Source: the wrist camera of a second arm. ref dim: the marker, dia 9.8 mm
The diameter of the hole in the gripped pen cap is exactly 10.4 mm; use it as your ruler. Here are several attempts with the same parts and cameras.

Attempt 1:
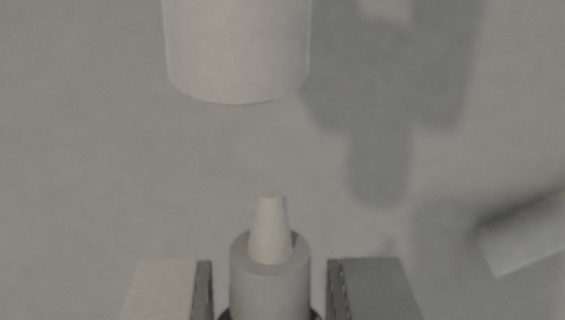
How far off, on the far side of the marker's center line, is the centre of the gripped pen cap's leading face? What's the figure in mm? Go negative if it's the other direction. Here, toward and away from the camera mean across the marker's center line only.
4
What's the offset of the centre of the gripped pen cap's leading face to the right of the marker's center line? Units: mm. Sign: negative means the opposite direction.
-3

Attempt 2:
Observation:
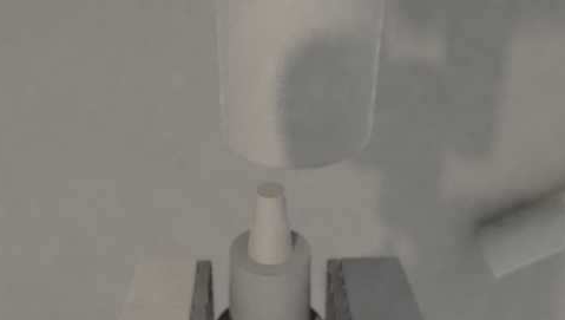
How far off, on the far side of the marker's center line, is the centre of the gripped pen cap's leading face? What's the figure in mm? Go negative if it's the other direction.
-3
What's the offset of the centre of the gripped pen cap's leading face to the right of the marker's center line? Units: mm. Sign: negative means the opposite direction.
2

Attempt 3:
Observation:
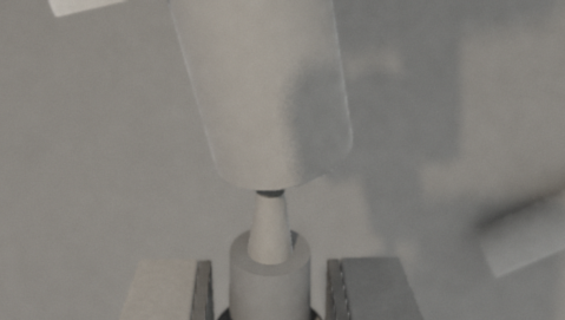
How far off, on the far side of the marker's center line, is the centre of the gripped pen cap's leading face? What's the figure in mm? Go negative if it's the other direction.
-1
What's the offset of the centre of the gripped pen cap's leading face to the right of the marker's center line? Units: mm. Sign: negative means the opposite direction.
1

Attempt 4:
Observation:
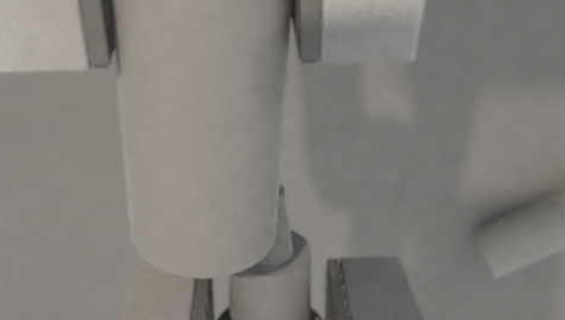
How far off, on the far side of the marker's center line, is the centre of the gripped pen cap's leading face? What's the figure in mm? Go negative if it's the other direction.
-8
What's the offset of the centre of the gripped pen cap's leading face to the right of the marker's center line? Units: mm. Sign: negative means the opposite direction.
-7

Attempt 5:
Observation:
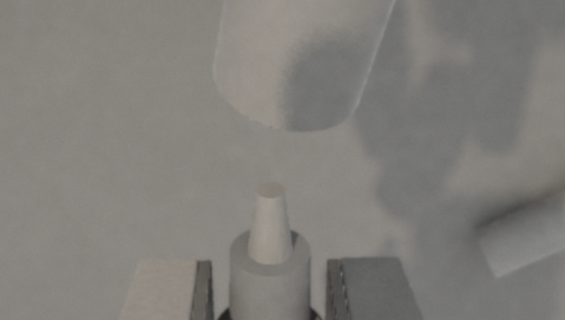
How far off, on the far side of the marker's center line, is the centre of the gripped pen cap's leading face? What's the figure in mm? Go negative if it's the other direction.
-1
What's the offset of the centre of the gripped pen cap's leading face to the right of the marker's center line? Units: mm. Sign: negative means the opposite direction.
1

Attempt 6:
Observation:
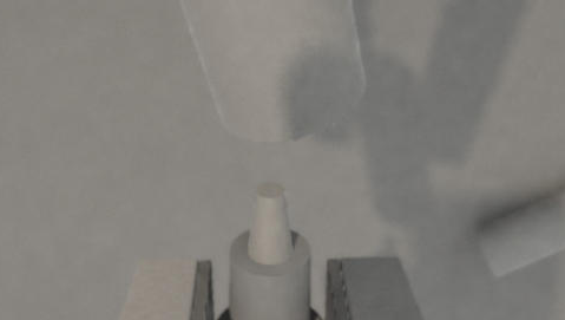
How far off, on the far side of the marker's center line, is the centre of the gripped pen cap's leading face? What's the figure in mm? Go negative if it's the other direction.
-1
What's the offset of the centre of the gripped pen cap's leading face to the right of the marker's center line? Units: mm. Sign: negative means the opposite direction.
2

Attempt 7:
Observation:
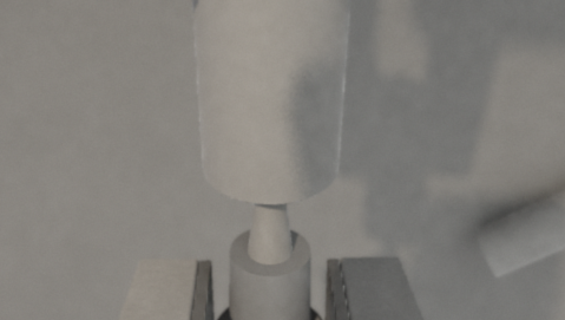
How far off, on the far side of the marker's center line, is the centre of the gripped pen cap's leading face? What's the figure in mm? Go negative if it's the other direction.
0
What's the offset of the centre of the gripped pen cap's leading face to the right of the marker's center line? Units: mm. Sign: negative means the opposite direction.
0

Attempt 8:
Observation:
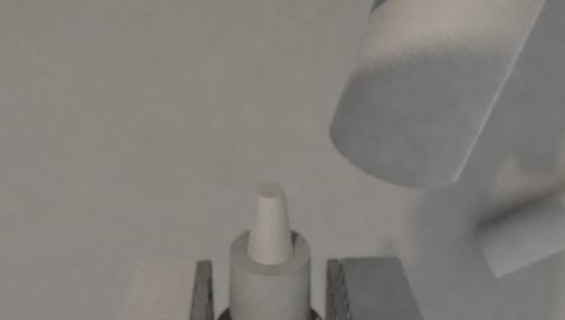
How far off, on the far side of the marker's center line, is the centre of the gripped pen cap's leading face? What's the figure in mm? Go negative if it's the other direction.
2
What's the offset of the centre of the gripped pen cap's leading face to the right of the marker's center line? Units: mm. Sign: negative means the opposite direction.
12
